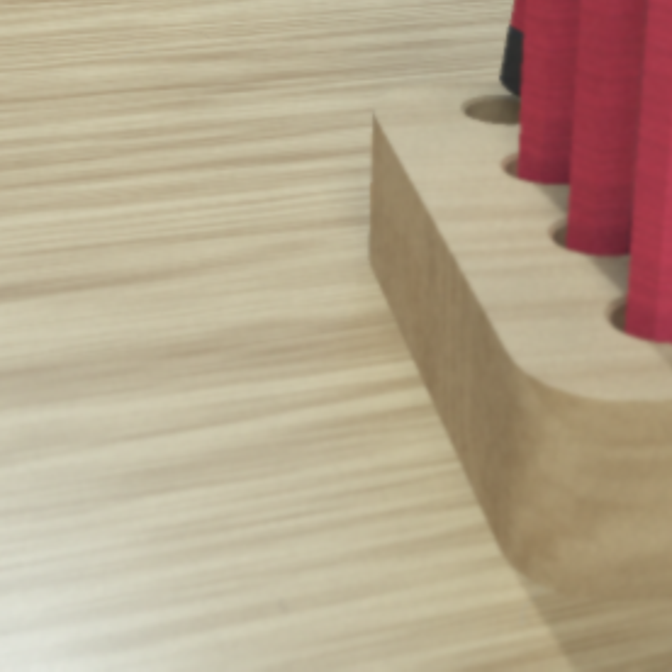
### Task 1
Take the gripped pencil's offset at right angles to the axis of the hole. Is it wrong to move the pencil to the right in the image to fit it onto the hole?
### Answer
Yes

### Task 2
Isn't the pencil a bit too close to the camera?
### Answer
No

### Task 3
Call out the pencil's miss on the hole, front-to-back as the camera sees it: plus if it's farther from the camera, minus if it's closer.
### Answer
+2 mm

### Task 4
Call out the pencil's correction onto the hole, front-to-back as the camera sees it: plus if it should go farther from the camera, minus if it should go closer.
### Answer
-2 mm

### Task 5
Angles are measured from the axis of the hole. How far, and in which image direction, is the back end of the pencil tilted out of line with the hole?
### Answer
6° to the right

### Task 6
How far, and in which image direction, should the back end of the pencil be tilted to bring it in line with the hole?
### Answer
6° to the left

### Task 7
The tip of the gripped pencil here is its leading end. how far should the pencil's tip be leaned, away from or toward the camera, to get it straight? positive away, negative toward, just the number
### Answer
-5°

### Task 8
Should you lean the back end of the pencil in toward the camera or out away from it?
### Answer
away

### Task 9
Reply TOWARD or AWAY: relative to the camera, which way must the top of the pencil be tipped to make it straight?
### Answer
AWAY
